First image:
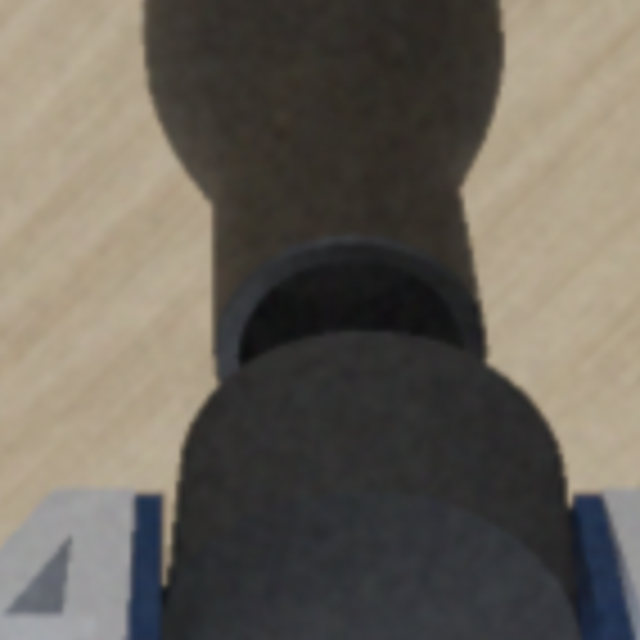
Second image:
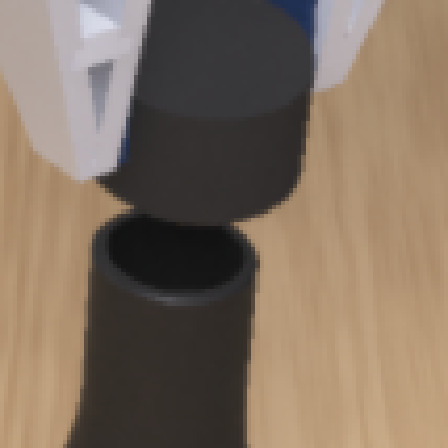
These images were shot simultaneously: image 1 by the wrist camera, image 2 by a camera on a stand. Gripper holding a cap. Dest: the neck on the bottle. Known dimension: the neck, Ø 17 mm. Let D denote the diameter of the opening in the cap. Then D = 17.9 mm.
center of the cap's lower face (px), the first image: (371, 481)
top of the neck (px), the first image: (350, 357)
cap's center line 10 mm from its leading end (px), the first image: (369, 616)
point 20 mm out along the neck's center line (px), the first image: (370, 579)
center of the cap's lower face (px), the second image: (191, 152)
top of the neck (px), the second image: (175, 250)
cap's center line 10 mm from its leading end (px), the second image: (199, 69)
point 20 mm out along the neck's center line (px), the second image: (189, 72)
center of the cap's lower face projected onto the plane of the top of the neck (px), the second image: (182, 251)
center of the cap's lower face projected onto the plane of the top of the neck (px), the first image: (360, 364)
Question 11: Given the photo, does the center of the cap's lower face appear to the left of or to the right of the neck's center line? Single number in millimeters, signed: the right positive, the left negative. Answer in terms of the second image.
1
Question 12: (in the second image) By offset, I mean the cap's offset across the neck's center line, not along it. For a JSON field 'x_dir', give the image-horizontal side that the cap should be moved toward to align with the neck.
left
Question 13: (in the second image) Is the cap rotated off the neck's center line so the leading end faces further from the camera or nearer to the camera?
further
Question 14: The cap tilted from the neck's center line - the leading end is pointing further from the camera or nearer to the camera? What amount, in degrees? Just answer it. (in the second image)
further, 7°
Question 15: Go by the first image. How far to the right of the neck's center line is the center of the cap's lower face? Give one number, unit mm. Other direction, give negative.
1
